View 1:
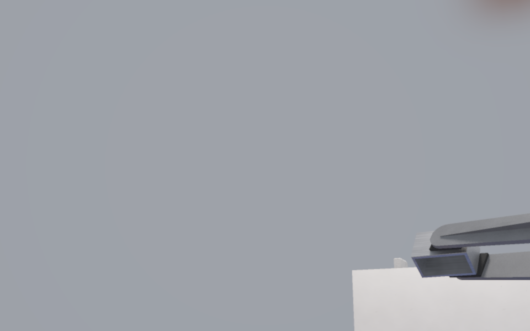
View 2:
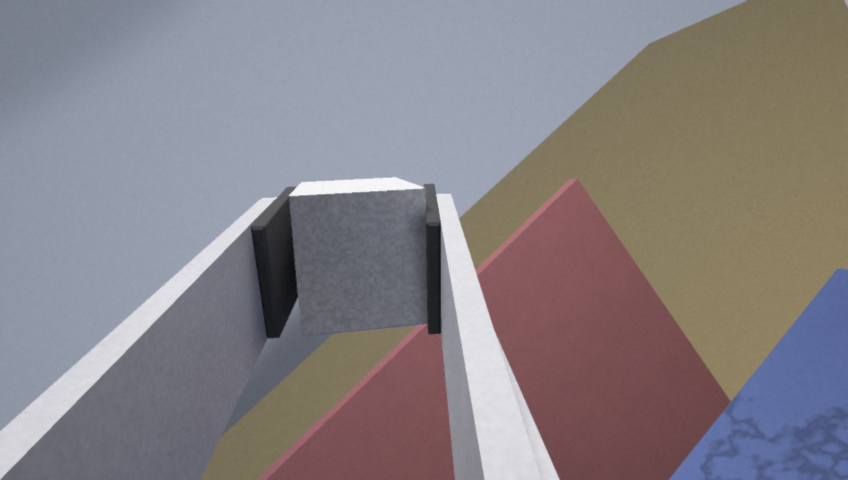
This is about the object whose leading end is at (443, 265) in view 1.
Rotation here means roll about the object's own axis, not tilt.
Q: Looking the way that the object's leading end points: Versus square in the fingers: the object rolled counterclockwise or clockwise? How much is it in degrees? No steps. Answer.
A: counterclockwise, 10°
